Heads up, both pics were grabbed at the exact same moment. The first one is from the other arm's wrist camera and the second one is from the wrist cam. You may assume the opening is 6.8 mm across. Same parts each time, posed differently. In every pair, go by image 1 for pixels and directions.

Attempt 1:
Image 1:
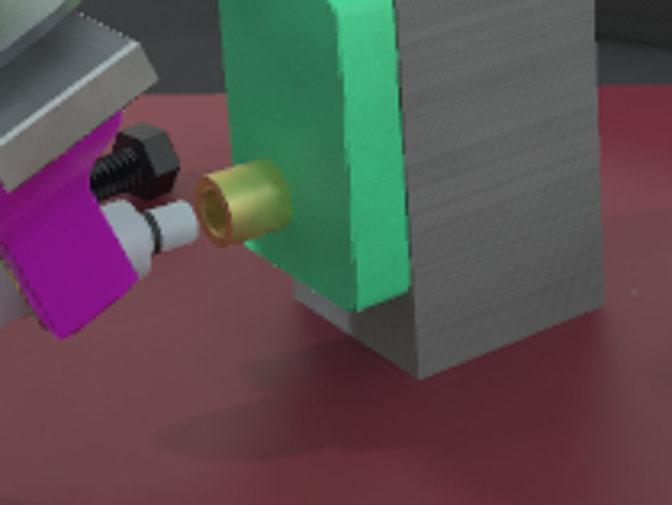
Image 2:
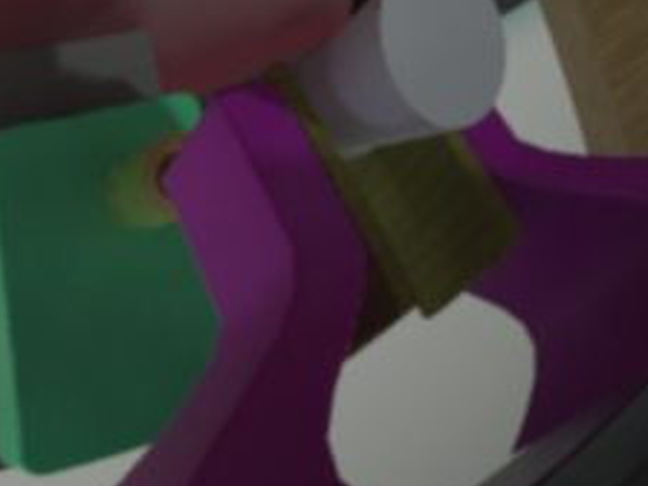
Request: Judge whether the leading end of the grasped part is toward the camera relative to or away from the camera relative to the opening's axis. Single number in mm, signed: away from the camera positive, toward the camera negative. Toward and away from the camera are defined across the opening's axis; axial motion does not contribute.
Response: 0.1

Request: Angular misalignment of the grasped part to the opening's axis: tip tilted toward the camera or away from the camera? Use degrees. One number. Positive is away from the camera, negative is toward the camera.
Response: 0

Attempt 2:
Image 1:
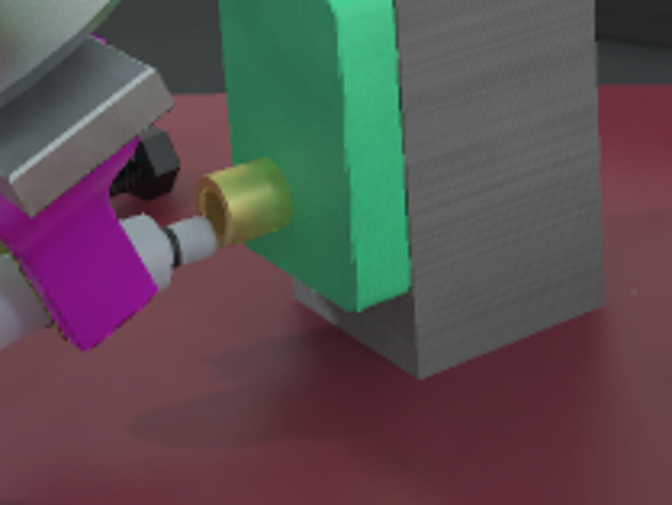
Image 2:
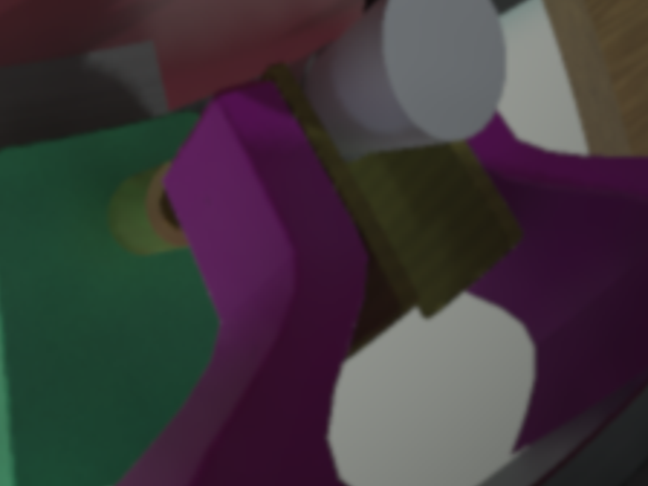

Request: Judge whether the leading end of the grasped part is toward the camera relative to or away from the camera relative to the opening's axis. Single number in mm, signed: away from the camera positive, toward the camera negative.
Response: 4.3

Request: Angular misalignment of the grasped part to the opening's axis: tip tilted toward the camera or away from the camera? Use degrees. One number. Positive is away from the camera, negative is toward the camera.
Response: 1

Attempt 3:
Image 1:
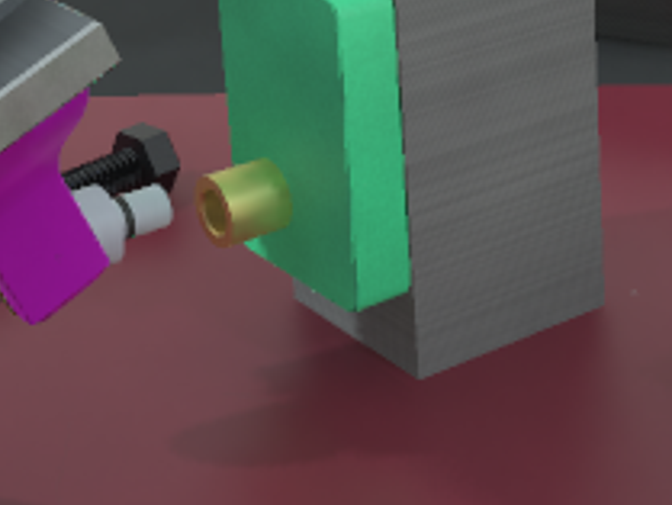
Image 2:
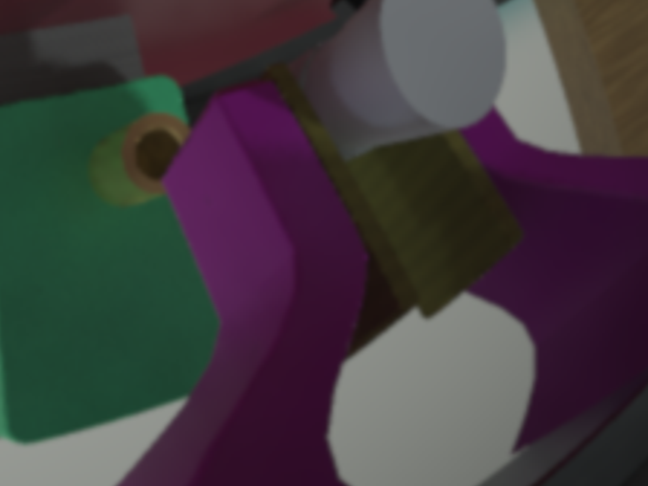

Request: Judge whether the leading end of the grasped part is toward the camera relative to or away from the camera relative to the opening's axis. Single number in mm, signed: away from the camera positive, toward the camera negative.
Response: -1.6
